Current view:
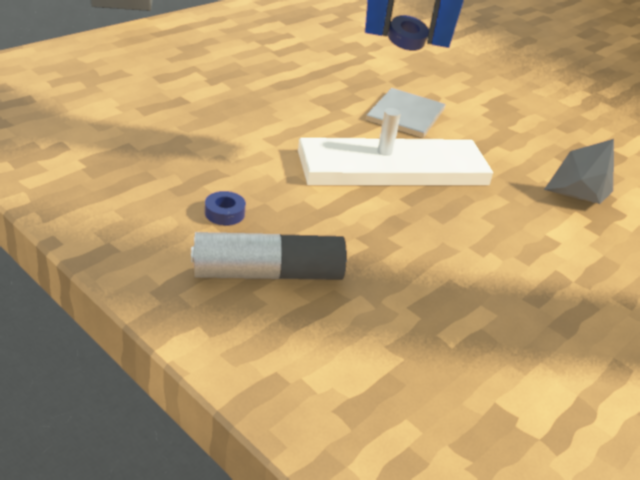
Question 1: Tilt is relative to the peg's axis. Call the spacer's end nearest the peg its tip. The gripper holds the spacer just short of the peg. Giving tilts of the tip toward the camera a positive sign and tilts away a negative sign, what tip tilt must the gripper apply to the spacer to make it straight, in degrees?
+11°

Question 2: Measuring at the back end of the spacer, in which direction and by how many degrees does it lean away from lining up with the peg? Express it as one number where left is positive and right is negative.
-8°

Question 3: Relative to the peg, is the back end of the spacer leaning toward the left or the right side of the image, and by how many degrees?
Toward the right side, 8 degrees

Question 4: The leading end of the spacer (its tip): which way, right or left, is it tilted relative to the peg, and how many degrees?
Left, 8°
